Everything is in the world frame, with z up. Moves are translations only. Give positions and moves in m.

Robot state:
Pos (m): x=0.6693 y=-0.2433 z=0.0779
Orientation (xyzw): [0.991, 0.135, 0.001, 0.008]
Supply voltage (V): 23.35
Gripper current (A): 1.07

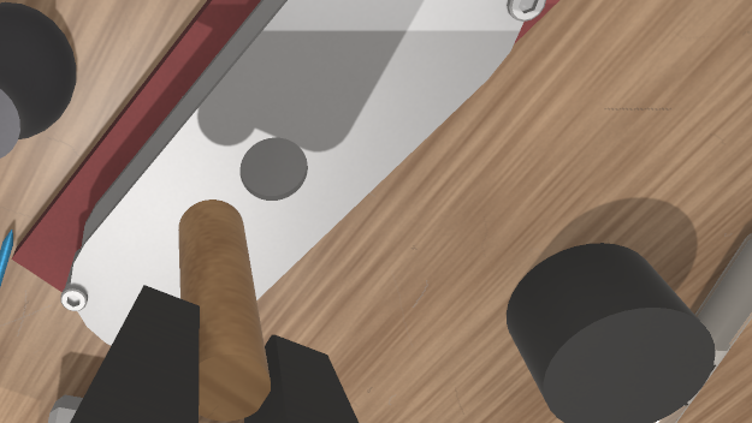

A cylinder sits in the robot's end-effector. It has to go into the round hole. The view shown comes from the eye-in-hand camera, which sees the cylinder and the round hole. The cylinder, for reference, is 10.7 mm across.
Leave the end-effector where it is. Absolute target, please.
x=0.6693 y=-0.2433 z=0.0779
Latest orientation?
[0.991, 0.135, 0.001, 0.008]
